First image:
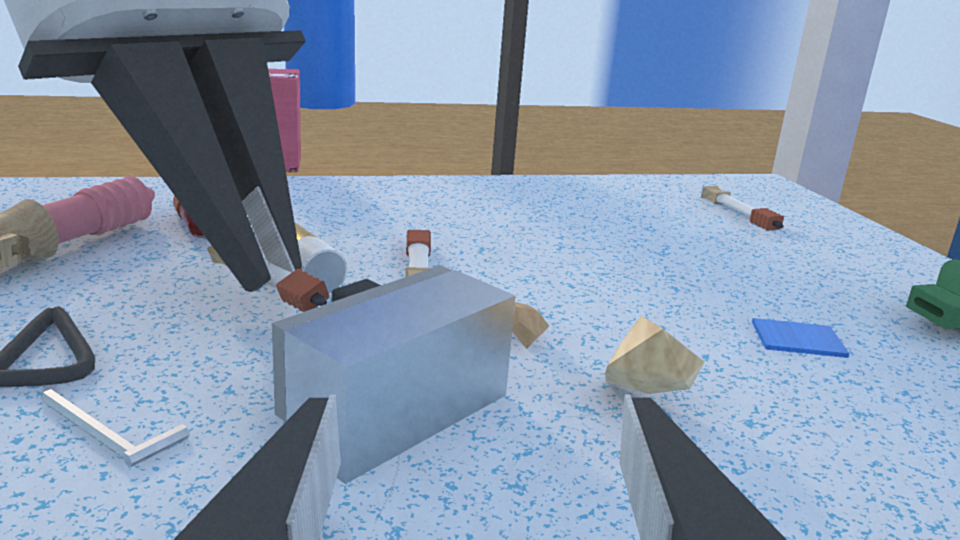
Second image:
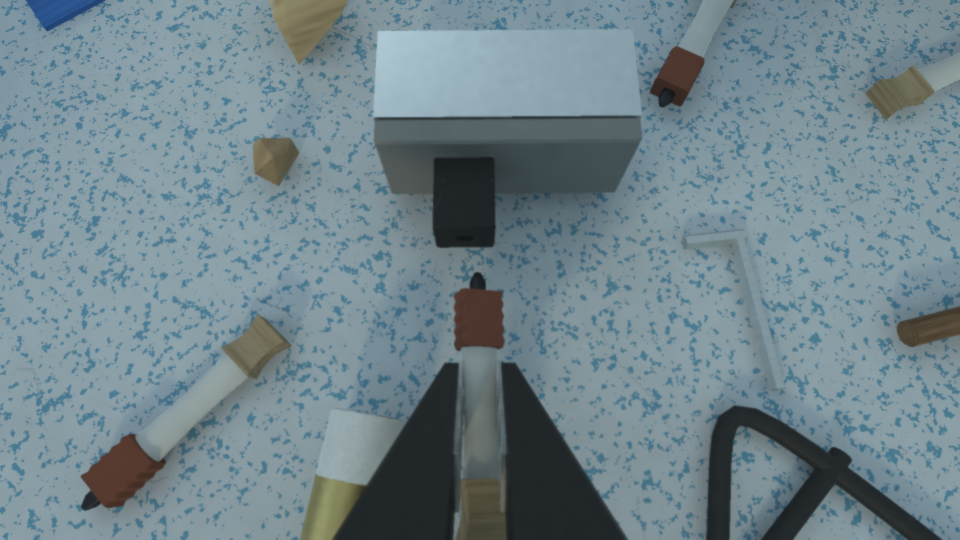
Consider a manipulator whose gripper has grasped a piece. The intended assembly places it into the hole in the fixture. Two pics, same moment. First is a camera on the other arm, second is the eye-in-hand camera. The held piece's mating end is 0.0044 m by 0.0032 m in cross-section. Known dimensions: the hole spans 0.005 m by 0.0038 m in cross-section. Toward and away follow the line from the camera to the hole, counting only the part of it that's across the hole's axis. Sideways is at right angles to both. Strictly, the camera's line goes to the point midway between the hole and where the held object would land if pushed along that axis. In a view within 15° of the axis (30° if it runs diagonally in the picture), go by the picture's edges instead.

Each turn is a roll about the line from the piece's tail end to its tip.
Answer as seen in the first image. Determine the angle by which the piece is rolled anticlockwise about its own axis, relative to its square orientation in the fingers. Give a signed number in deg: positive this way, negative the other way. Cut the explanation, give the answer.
+20
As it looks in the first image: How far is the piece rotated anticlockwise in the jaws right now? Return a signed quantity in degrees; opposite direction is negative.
+20
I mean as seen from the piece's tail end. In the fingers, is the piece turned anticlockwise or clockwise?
clockwise
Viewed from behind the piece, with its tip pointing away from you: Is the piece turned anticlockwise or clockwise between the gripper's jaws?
clockwise
